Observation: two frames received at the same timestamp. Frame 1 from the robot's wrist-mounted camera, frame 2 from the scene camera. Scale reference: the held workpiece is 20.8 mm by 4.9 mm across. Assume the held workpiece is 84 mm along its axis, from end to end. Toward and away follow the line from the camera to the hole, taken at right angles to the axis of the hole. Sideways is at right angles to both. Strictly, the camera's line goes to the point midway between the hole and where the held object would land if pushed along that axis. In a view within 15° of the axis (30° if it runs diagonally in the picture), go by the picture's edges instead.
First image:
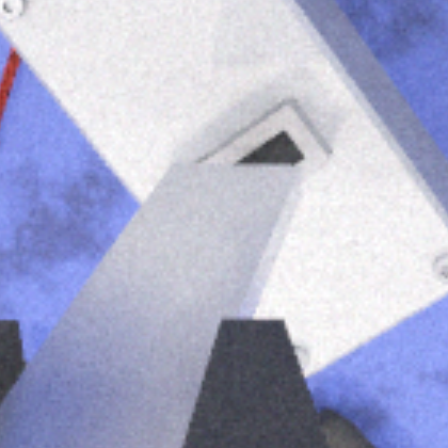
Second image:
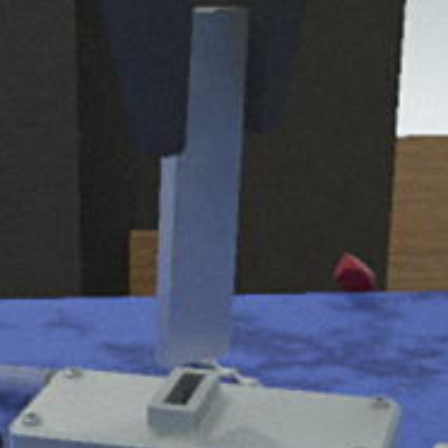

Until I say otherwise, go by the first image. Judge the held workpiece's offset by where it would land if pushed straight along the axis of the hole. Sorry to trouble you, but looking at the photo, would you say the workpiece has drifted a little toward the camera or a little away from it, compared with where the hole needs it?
toward
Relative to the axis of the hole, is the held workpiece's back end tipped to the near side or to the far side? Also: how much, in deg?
4° to the far side
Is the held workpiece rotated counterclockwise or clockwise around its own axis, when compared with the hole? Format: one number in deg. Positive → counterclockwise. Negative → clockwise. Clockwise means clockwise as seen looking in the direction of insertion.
-35
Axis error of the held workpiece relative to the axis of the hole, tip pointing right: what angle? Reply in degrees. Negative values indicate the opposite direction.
3
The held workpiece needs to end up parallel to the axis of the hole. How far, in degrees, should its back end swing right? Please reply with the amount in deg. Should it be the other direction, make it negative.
3
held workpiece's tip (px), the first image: (237, 177)
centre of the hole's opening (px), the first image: (242, 179)
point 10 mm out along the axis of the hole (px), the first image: (233, 200)
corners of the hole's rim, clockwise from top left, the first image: (180, 200), (284, 129), (306, 158), (202, 227)
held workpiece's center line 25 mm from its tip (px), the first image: (198, 245)
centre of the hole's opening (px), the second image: (184, 388)
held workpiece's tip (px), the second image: (192, 359)
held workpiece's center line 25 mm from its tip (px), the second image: (197, 261)
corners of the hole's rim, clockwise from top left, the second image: (183, 372), (206, 374), (185, 405), (161, 403)
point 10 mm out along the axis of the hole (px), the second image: (185, 351)
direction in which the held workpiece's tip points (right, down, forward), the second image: [-0.02, 0.93, 0.37]
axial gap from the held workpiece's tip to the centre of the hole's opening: 9 mm
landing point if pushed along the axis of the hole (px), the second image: (192, 393)
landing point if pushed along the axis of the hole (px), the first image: (245, 159)
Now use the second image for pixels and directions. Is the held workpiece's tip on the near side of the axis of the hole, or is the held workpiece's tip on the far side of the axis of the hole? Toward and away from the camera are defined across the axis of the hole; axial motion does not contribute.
near side
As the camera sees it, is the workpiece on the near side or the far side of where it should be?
the near side
